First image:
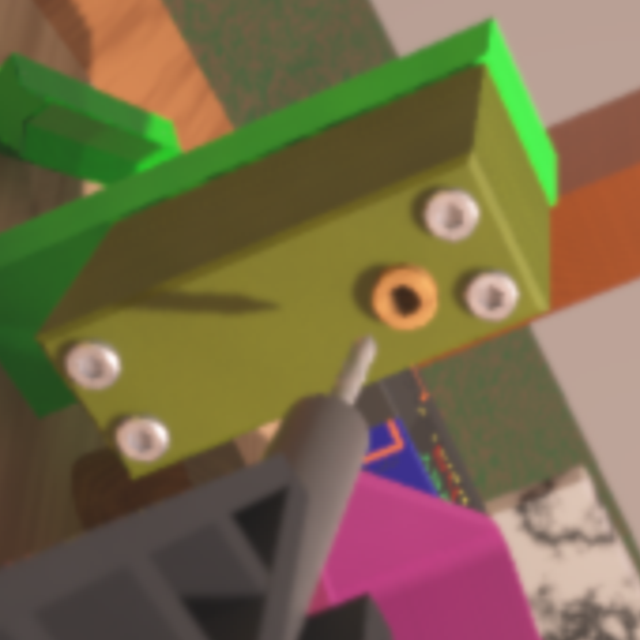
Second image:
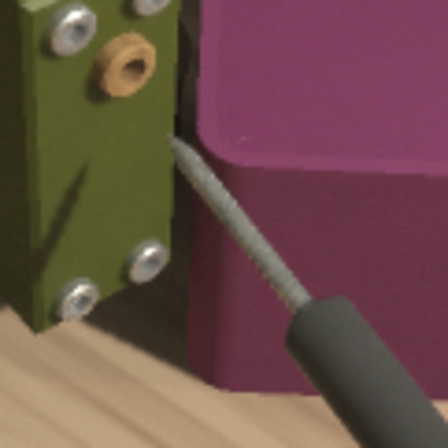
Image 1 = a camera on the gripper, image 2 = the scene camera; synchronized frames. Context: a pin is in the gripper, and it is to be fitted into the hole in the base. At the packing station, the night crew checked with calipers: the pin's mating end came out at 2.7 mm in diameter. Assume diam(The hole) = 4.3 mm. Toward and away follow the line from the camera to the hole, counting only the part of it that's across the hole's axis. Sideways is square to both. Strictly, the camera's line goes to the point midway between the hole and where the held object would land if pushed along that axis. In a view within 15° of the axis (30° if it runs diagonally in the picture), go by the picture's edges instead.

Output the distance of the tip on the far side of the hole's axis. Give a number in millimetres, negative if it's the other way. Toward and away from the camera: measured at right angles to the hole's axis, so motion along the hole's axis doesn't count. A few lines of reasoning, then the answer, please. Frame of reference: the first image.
The first image: tip at x=368, y=336, hole at x=403, y=301
The second image: tip at x=167, y=134, hole at x=131, y=73
Let g be the gap along the axis, d the offset away from the first image's camera, and s the offset to the right in the first image
s ≈ -3.1 mm
In the first image it looks 5.1 mm out along the axis: 0.38 g + 0.92 d + 0.02 s = 5.1
In the second image it looks 8.2 mm out along the axis: 0.83 g + 0.52 d - 0.2 s = 8.2
Solving: g = 7.6 mm, d = 2.5 mm
Final answer: 2.5
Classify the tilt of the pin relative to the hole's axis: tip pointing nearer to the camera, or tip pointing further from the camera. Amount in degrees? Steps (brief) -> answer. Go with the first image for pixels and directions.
Tip at x=368, y=336
30 mm back along its center line: x=329, y=424
If it were straight, that would be at x=340, y=450
The difference has a component of 21.5 px nearer to the camera
At about 8.45 px/mm, that's 21.5 / 8.45 = 2.5 mm
Its tail end leans asin(2.5 / 30) = 5° that way, so its tip points further from the camera
Final answer: further, 5 degrees
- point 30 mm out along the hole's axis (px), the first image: x=381, y=405
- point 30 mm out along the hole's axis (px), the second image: x=287, y=232
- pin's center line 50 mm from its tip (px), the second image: x=404, y=436
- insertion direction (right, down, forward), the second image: [-0.60, -0.64, 0.48]
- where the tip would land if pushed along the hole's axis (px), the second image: x=130, y=96
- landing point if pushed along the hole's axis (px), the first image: x=374, y=312
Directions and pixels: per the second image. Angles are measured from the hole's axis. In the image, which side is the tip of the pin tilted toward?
Right
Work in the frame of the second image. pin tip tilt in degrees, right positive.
5
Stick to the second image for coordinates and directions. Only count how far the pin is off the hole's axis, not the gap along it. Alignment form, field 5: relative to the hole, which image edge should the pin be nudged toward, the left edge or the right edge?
Right edge
